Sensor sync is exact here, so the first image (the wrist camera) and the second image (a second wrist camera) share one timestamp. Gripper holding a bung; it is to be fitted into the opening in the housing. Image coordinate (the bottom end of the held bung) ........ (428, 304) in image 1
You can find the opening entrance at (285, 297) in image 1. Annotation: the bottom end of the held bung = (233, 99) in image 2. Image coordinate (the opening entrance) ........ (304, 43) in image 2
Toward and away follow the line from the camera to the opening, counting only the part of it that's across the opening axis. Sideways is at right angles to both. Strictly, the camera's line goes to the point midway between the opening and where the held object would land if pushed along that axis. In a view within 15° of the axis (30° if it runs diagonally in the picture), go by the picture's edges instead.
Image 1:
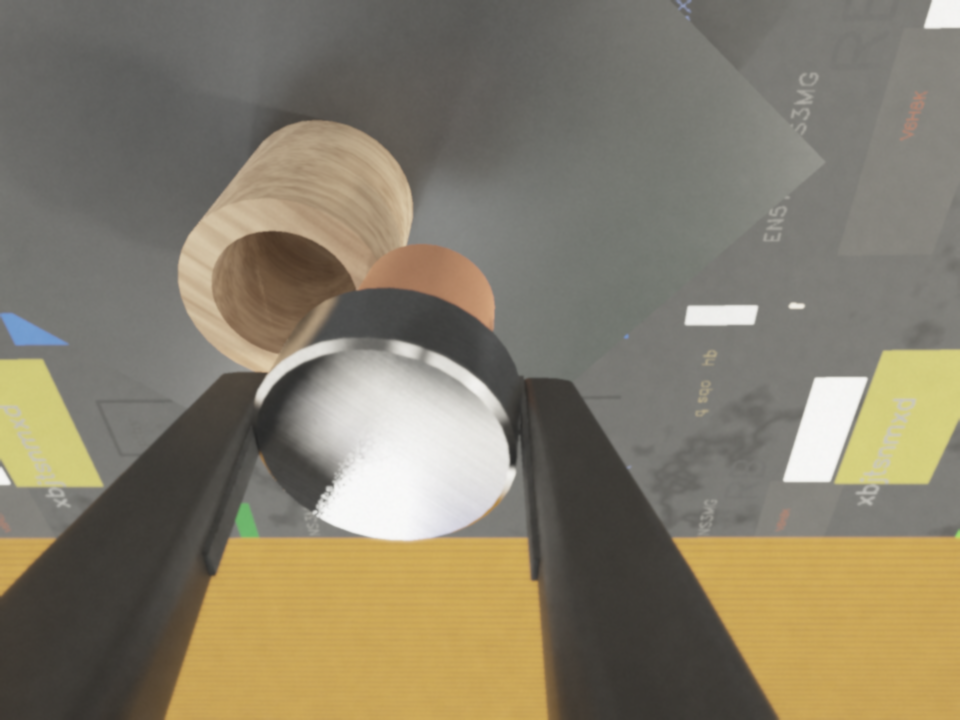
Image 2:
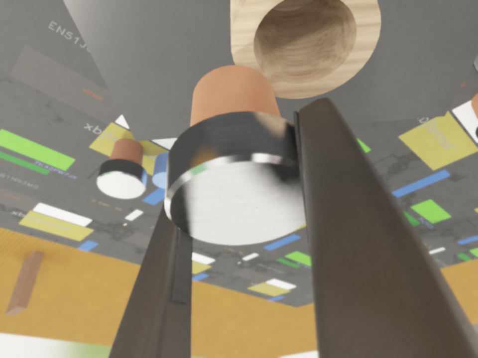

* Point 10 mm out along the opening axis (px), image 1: (270, 329)
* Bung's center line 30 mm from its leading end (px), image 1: (392, 418)
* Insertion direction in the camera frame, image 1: [0.02, -0.59, 0.81]
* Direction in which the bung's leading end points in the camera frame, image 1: [0.10, -0.58, 0.81]
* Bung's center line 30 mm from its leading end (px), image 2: (242, 184)
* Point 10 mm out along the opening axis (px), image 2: (309, 69)
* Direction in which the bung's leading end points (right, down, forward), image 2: [-0.08, -0.79, 0.61]
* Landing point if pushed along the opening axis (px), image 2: (233, 97)
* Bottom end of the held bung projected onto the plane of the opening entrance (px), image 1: (428, 301)

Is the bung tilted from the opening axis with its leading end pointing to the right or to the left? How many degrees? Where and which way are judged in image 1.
Right, 4°

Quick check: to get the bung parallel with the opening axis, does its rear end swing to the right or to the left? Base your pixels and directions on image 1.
Right
